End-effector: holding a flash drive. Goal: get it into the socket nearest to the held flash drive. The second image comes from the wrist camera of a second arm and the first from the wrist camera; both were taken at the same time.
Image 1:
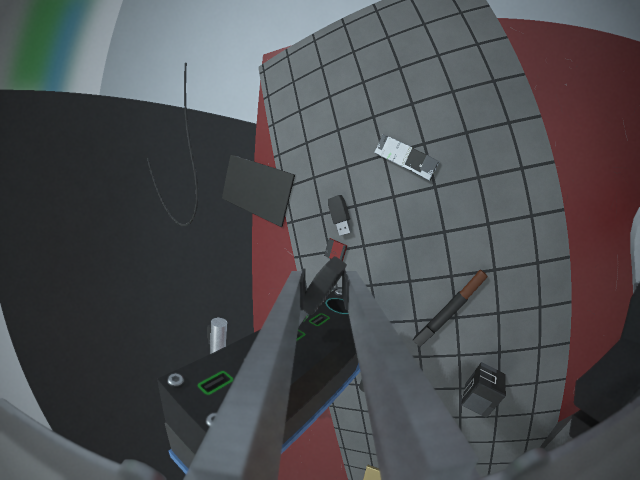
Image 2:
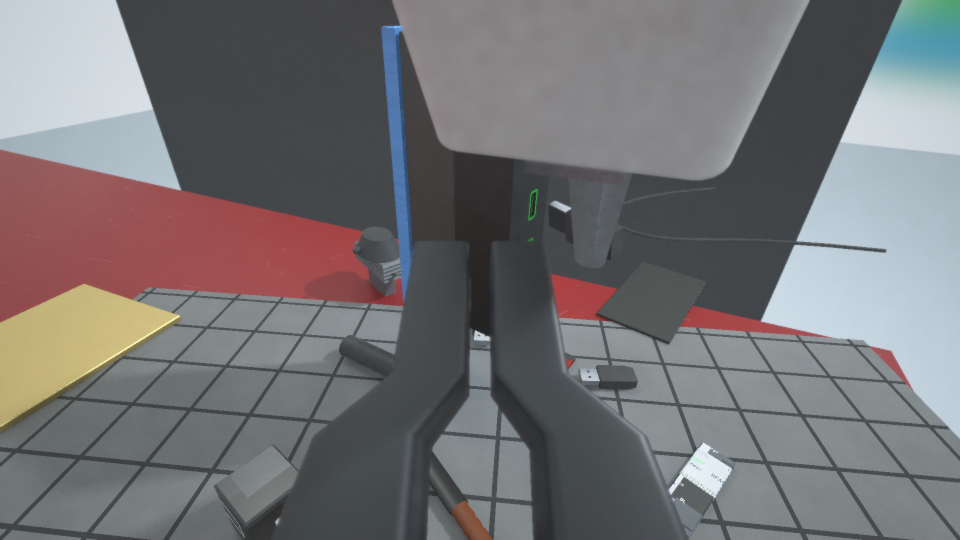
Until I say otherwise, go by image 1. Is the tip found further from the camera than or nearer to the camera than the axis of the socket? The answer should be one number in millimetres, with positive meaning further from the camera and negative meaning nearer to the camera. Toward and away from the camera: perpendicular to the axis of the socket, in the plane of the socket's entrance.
0.7
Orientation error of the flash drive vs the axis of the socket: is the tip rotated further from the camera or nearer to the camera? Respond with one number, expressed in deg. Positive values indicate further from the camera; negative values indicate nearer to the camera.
8.8
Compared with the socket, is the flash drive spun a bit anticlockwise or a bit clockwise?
anticlockwise
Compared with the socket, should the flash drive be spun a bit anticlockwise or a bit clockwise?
clockwise
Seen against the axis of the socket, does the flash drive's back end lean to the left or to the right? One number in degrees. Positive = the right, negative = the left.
15.6
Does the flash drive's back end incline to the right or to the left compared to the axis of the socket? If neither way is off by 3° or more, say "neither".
right
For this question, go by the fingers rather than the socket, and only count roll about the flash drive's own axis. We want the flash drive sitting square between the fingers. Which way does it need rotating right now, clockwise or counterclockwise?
It needs rotating counterclockwise, by 25.0°.
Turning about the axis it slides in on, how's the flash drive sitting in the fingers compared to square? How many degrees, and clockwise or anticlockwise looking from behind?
25.0 degrees clockwise
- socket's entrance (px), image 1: (293, 336)
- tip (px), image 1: (299, 319)
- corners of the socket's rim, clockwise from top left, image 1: (281, 338), (296, 329), (303, 334), (289, 343)
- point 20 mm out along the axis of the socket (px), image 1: (300, 303)
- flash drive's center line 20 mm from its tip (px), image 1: (318, 292)
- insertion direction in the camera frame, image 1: [-0.22, 0.93, 0.28]
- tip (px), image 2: (551, 213)
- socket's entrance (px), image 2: (532, 204)
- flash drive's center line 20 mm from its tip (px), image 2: (585, 229)
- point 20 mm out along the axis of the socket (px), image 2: (572, 215)
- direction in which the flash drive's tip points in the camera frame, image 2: [-0.61, -0.43, 0.67]
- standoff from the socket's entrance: 10.5 mm
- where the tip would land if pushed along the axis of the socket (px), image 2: (531, 207)
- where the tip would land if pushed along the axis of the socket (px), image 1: (295, 336)
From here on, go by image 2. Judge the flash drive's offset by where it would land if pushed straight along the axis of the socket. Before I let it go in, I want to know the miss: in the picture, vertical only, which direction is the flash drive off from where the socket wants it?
Down
